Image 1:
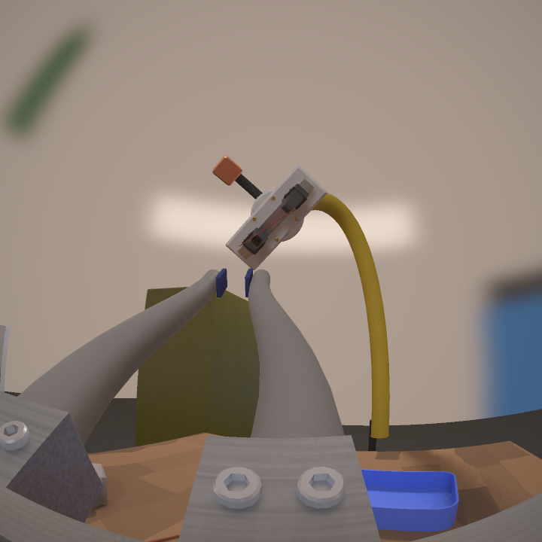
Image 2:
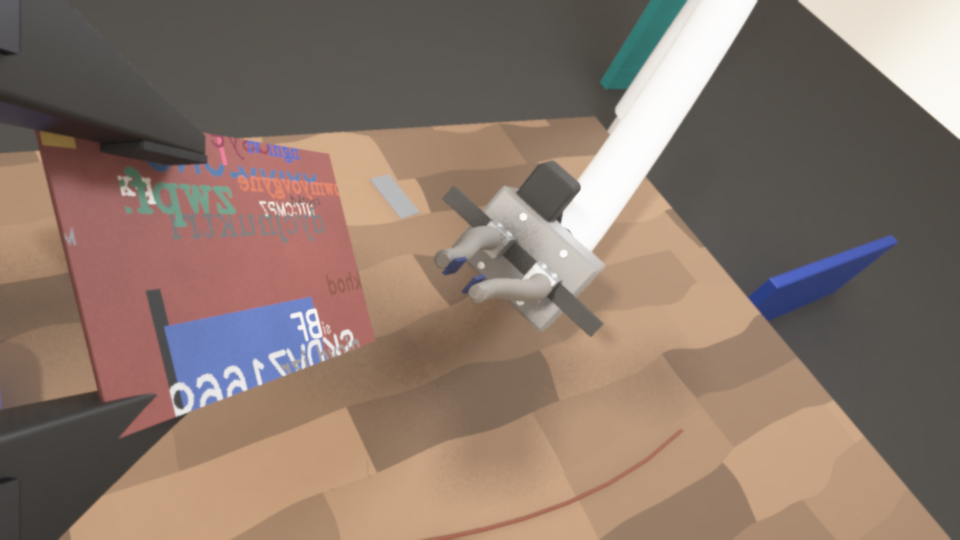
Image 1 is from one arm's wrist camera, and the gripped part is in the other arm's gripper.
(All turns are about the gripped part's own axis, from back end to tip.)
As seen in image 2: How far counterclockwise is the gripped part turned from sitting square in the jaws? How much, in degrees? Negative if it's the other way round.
13
